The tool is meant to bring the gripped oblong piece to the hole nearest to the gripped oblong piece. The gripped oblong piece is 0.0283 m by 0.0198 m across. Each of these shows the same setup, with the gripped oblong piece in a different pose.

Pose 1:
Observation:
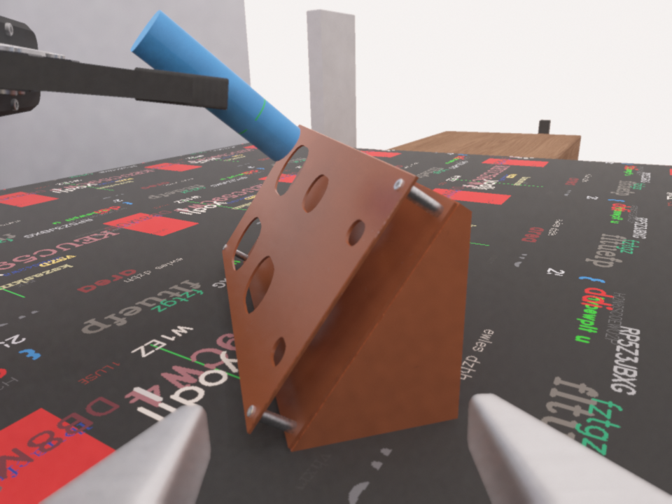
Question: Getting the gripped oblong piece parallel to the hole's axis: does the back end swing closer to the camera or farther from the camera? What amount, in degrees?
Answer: 10.5° farther
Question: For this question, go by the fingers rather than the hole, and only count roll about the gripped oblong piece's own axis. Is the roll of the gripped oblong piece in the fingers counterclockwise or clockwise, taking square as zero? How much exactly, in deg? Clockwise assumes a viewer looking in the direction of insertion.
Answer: 0.6° counterclockwise

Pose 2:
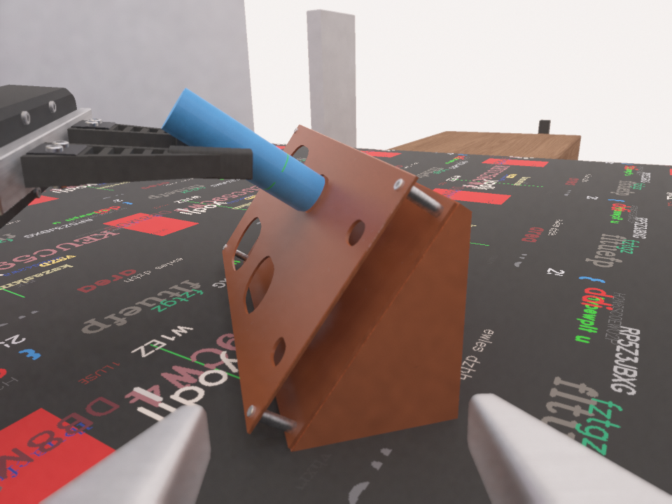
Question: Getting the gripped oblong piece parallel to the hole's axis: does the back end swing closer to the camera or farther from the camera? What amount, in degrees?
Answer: 2.2° farther
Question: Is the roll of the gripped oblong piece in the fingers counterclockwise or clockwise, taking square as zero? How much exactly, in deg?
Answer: 18.7° counterclockwise

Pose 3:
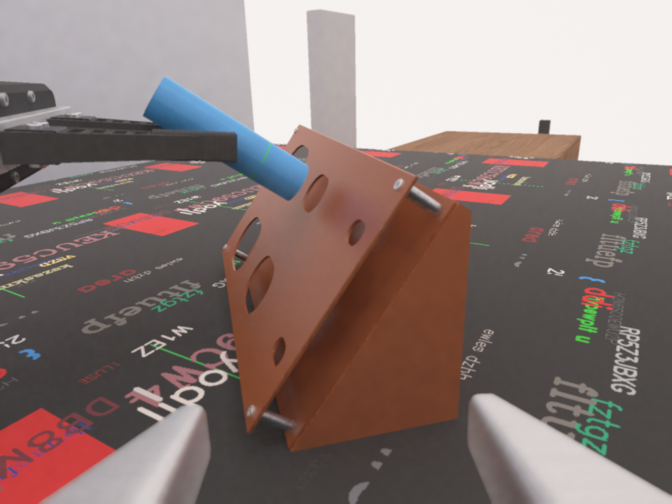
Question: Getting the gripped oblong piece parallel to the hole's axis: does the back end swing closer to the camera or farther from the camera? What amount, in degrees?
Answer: 0.0°
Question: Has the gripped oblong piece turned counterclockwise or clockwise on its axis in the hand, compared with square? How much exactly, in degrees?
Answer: 0.0°
